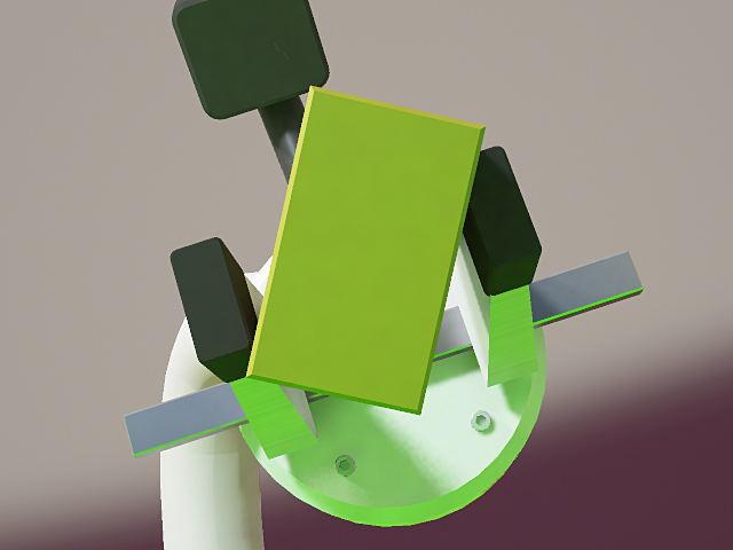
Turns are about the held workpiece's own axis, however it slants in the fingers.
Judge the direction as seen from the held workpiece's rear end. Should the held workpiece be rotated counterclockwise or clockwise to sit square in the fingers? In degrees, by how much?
Clockwise, 30.6 degrees

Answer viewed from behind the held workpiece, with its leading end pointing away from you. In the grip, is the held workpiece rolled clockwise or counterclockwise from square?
Counterclockwise

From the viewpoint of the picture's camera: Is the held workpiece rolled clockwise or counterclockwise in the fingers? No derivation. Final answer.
Clockwise

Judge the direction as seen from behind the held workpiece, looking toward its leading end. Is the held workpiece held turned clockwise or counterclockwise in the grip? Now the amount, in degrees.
Counterclockwise, 30.6 degrees
